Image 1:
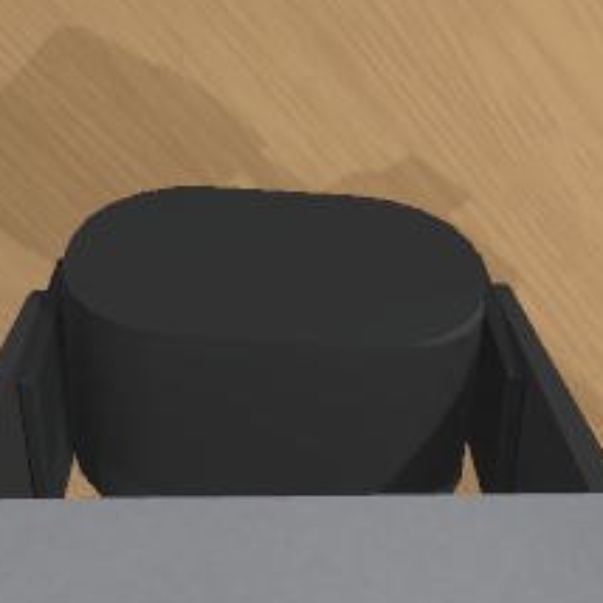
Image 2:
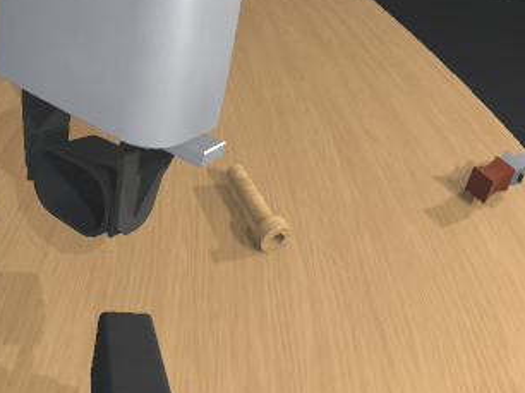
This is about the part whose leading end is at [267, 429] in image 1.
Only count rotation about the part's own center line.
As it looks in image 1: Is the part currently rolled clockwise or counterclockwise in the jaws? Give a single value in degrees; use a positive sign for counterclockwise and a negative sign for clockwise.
-5
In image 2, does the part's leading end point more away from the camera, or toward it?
Toward
